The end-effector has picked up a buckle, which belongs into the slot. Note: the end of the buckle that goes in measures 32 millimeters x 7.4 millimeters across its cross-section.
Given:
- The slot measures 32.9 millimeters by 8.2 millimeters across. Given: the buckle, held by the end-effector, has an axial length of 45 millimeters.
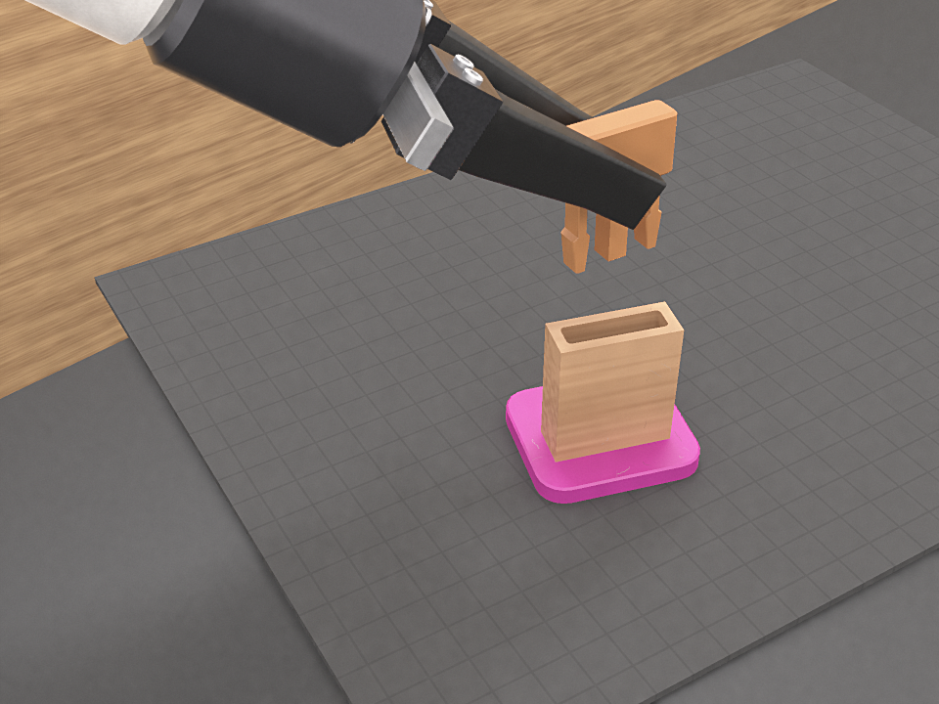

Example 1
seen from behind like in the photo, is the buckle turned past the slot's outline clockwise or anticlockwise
anticlockwise

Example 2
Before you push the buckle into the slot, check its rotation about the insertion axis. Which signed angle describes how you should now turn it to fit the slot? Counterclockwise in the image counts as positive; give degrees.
-14°

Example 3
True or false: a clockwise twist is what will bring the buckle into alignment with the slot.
True

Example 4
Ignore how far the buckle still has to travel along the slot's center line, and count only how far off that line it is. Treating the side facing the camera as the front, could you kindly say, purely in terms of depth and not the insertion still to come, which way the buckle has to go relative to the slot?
Toward the front

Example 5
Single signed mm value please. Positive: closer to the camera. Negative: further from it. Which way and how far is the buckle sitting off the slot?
-7

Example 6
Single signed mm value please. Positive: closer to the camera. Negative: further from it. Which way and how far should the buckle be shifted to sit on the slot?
7

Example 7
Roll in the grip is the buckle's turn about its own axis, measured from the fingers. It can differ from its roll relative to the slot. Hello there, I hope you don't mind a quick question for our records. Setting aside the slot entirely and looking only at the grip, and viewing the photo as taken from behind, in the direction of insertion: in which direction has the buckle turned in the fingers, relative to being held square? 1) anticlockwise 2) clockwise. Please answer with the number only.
1

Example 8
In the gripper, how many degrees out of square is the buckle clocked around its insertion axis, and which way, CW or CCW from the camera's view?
14° CCW

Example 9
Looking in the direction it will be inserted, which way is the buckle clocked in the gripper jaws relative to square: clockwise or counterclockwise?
Counterclockwise

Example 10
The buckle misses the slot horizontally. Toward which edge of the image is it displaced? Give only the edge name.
left

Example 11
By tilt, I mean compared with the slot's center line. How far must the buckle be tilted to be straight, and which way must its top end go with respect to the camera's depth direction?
2 degrees, top end toward the camera
